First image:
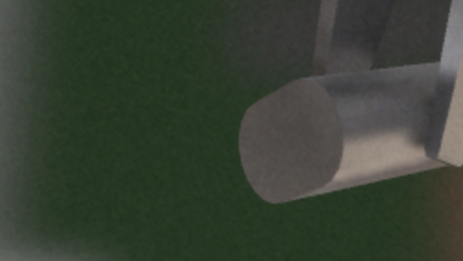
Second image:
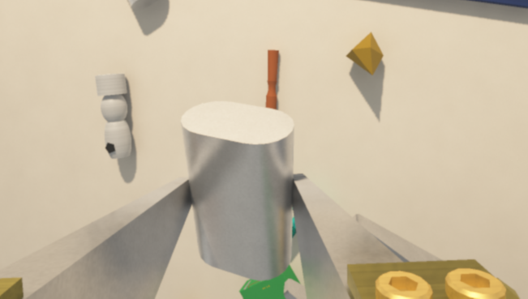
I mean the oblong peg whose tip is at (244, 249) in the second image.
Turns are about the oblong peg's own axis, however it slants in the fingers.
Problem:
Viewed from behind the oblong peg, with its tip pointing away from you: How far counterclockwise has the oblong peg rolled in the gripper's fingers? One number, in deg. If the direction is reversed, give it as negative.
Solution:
-22.6
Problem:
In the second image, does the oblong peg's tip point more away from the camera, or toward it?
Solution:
away
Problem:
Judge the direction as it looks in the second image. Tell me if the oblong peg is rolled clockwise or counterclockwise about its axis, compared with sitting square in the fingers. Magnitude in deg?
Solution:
22.6 deg clockwise
